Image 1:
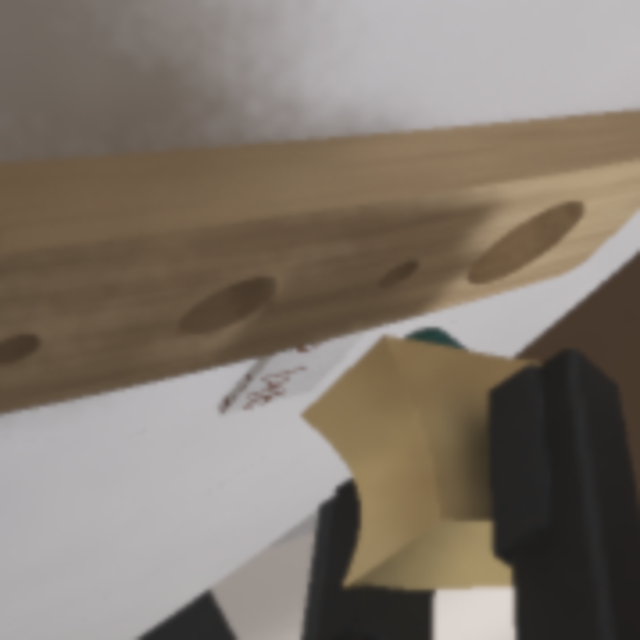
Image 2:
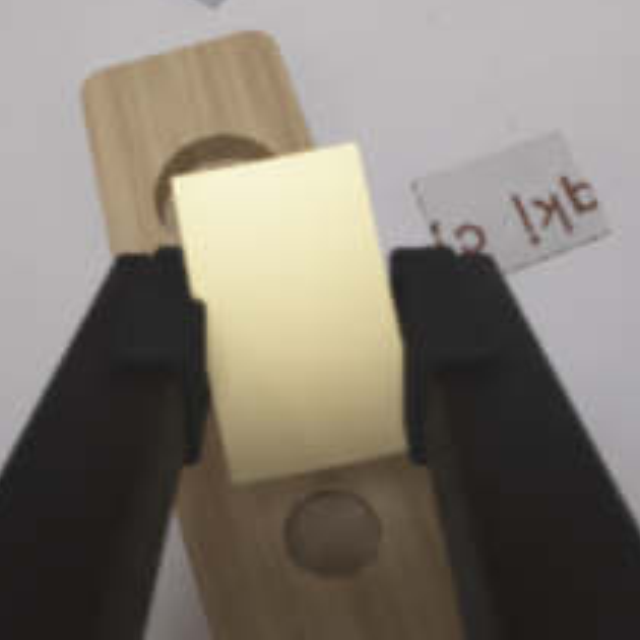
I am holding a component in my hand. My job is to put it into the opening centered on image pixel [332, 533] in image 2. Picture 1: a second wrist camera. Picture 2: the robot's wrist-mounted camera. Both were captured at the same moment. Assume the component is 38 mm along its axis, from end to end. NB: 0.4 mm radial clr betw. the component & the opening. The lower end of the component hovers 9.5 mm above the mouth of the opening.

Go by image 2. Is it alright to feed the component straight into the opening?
No. Tilt the component's back end 3° left and 20° toward the top of the picture, pivoting on its leading end. Move the component 4.7 mm right and 35.1 mm toward the bottom of the picture. Then guide it straight in.
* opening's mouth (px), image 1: [230, 309]
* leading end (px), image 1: [423, 341]
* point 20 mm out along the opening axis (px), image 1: [298, 439]
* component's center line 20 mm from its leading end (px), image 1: [459, 451]
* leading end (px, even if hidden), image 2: [297, 308]
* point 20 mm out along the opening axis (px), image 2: [328, 522]
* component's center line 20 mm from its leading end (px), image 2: [296, 311]
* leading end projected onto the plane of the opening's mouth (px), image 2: [301, 326]
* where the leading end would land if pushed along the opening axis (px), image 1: [393, 292]
